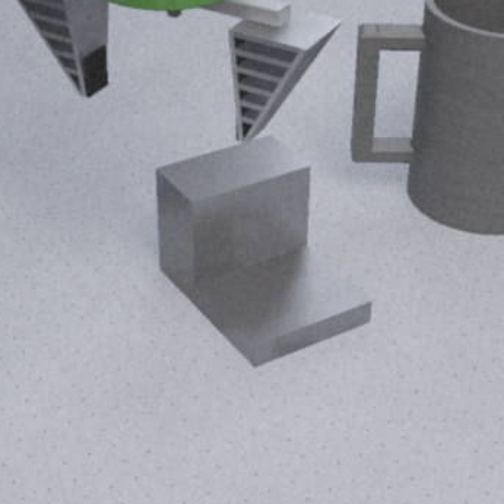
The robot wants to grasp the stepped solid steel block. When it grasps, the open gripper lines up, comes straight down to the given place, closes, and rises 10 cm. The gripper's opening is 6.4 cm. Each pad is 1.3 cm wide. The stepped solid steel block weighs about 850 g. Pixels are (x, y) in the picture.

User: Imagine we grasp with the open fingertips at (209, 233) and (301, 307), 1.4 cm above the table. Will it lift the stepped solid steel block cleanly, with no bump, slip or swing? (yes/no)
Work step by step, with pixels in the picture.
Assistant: Way in: a finger hits the stepped solid steel block at (194, 165).
Answer: no
